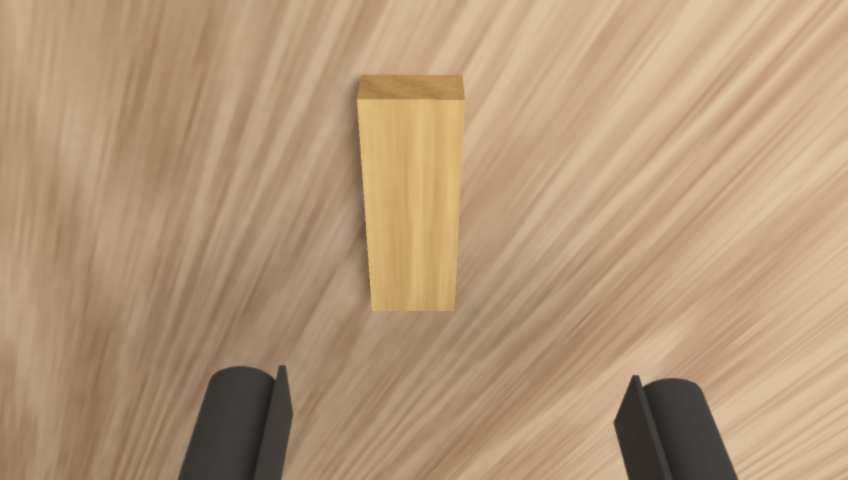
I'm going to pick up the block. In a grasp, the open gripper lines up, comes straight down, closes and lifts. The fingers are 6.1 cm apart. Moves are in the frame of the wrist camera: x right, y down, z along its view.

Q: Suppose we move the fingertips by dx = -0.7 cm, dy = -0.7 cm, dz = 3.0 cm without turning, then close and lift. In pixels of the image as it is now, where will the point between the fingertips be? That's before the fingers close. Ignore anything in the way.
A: [422, 331]

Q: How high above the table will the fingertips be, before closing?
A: 2.4 cm

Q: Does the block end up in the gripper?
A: No.

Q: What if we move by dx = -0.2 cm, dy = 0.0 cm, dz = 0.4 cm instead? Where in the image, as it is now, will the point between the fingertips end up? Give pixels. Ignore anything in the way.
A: [444, 389]
